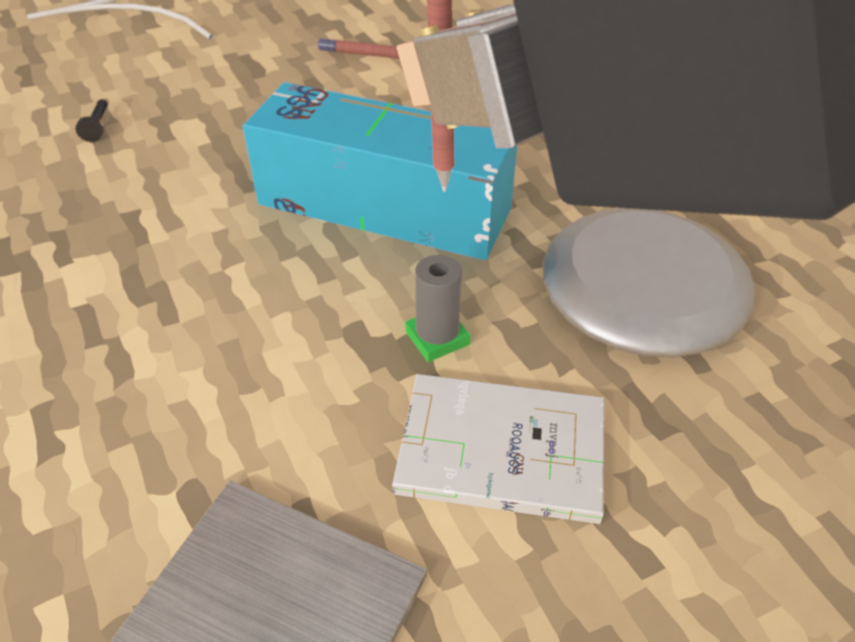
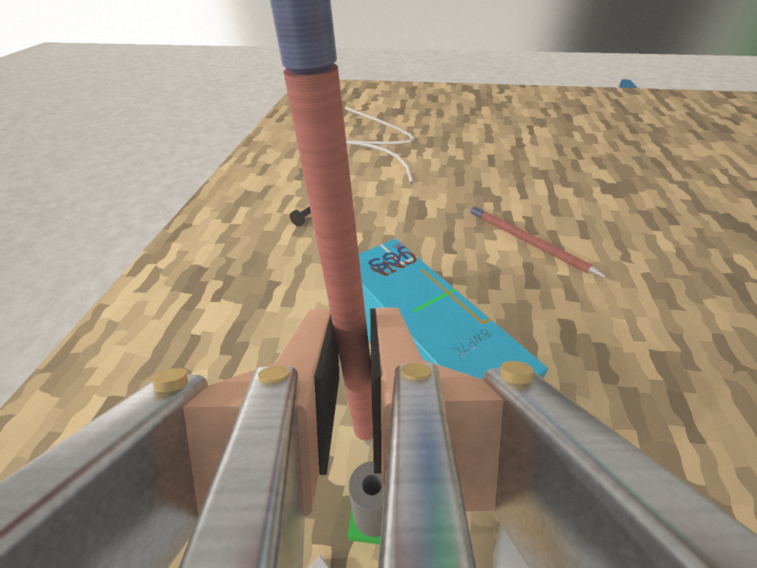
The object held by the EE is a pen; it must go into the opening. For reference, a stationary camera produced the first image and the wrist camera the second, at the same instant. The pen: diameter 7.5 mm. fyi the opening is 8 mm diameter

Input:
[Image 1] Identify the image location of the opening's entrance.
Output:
(438, 269)
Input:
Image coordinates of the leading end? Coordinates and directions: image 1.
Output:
(444, 191)
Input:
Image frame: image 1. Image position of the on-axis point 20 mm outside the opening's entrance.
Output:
(439, 231)
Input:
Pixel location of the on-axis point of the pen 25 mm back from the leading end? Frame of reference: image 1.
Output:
(443, 132)
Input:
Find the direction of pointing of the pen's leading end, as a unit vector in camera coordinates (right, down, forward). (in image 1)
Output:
[0.04, 0.67, 0.74]
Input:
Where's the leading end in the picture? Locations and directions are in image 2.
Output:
(368, 446)
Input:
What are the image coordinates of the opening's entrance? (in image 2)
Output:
(371, 484)
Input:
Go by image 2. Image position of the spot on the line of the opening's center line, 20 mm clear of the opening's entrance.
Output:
(370, 464)
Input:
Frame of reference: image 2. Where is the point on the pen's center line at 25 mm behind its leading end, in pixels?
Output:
(362, 405)
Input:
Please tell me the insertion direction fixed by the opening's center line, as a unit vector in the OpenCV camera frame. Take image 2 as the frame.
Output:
[0.02, 0.73, 0.69]
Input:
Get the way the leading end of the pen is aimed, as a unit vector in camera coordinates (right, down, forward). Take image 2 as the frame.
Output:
[0.06, 0.74, 0.68]
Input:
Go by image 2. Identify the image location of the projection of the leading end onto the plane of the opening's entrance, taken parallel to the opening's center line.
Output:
(372, 492)
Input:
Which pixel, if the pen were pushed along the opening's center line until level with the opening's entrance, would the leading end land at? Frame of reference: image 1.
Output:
(442, 273)
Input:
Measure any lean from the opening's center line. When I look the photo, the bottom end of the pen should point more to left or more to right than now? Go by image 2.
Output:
left
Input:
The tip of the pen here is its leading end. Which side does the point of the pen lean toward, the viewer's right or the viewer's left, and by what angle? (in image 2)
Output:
The viewer's right, 2°
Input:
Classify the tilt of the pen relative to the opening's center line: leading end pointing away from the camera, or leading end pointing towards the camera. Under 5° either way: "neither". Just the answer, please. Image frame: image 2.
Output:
neither
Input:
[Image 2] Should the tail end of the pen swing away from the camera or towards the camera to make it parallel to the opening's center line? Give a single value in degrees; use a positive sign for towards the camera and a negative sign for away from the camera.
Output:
+1
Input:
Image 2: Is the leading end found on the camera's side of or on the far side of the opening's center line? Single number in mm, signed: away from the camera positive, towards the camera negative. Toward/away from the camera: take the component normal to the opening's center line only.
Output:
-2.8
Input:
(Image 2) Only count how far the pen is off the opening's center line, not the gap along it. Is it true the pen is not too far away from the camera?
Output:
Yes
